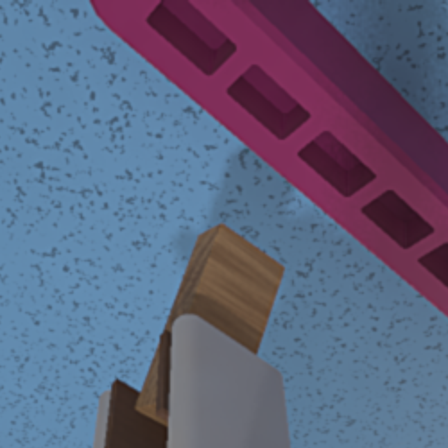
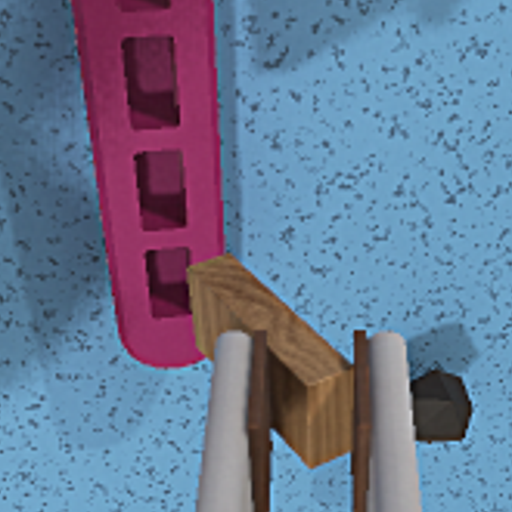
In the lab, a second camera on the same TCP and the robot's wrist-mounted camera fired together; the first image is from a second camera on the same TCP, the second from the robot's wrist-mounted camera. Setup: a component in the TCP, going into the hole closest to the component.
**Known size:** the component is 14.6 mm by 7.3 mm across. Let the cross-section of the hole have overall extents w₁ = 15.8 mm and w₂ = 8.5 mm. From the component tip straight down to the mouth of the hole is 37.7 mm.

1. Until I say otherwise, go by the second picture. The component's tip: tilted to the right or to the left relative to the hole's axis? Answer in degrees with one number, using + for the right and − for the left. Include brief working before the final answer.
Tip at [212, 300]
30 mm back along its center line: [318, 405]
If it were straight, that would be at [248, 429]
The difference has a component of 73.6 px to the right
At about 7.59 px/mm, that's 73.6 / 7.59 = 9.7 mm
Its tail end leans asin(9.7 / 30) = 19° that way, so its tip points to the left
So: -19

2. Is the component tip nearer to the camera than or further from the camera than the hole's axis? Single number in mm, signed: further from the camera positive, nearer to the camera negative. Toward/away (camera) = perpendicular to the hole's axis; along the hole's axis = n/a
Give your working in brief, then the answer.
The second picture: tip at [212, 300], hole at [161, 191]
The first picture: tip at [242, 251], hole at [268, 103]
Let g be the gap along the axis, d the offset away from the second picture's camera, and s the offset to the right in the second picture
s ≈ 3.5 mm
In the second picture it looks 17.3 mm out along the axis: 0.48 g + 0.88 d - 0.02 s = 17.3
In the first picture it looks 23.9 mm out along the axis: 0.56 g - 0.39 d + 0.73 s = 23.9
Solving: g = 37.6 mm, d = -0.8 mm
So: -0.8

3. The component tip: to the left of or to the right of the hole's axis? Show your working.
Tip at [212, 300], hole at [161, 191]
Gap along the axis ≈ 37.7 mm
Pushed straight in, it lands at [179, 182]
Its miss has a component of 19.4 px to the right
Scale that way ≈ 5.6 px/mm
Offset = 19.4 / 5.6 = 3.5 mm
So: right

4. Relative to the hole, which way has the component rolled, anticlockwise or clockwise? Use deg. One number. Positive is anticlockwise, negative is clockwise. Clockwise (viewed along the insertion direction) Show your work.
Across its tip, its midline runs from [191, 308] to [233, 293]
Matched to the hole, that would run from [190, 307] to [233, 293]
So it's rolled about 2° anticlockwise
So: 2

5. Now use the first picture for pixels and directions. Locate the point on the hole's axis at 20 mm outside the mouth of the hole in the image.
[259, 169]

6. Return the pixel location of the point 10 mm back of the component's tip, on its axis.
[224, 300]

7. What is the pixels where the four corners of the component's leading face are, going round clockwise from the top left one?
[197, 234], [222, 222], [286, 267], [260, 277]

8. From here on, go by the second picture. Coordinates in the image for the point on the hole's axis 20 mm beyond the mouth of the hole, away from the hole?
[176, 250]

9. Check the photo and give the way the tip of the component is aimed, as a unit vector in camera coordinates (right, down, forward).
[-0.54, -0.56, 0.63]

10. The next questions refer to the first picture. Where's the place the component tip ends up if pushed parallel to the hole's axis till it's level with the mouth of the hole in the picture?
[262, 118]
